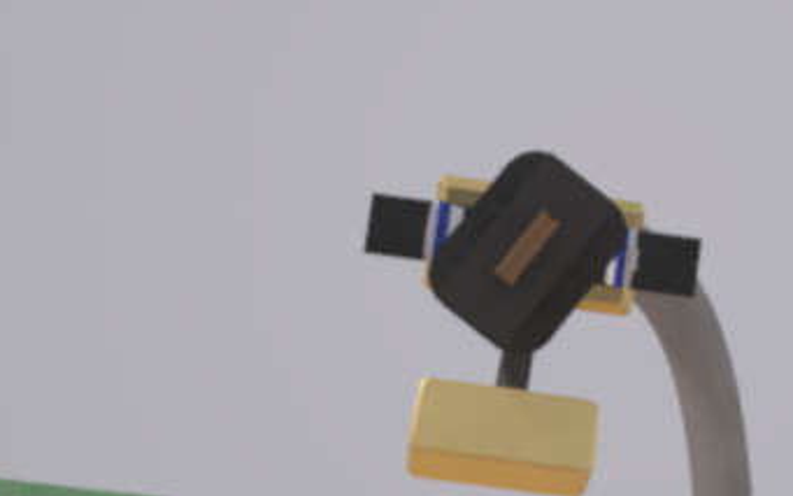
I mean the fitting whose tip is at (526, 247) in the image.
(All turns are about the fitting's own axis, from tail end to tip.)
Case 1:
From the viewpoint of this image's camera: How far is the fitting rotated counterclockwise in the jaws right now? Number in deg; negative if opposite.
-30

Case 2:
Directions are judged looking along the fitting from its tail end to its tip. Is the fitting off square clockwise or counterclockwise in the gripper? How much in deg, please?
30° counterclockwise

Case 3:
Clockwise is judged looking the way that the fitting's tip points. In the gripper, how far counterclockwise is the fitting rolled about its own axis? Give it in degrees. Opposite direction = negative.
30
